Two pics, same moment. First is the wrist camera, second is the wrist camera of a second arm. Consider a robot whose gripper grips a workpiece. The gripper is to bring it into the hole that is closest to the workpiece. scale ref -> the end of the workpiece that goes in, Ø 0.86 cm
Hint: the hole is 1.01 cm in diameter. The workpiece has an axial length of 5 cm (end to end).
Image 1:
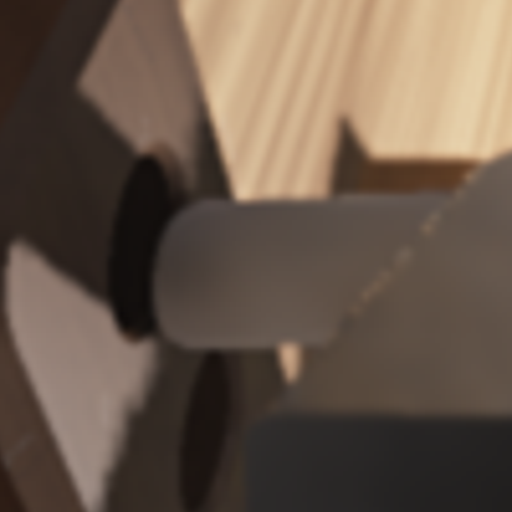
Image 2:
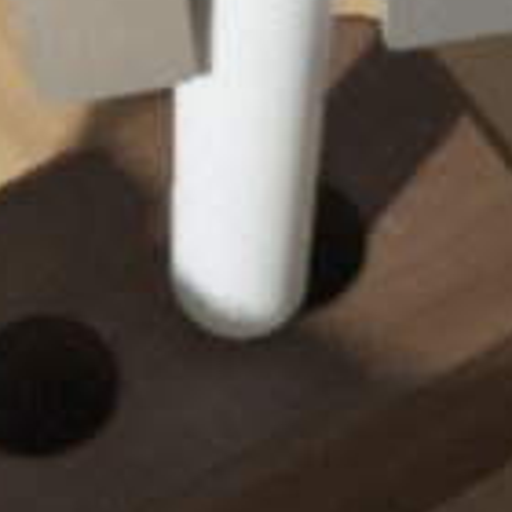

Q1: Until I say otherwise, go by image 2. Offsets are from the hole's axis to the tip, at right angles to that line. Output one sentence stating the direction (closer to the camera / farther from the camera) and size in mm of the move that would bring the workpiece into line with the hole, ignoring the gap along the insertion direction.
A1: Move it 3.6 mm farther from the camera.

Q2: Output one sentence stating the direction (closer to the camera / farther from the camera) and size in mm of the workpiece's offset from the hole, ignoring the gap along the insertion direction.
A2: The workpiece is 3.6 mm closer to the camera.

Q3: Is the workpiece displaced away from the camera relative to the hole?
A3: No

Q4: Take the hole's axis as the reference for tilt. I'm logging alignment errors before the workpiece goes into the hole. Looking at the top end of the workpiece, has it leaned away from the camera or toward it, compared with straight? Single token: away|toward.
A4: away

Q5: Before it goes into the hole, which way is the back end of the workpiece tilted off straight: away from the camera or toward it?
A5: The back end is tilted 5° away from the camera.

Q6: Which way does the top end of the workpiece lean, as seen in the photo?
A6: Right

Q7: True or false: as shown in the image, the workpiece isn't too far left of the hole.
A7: False
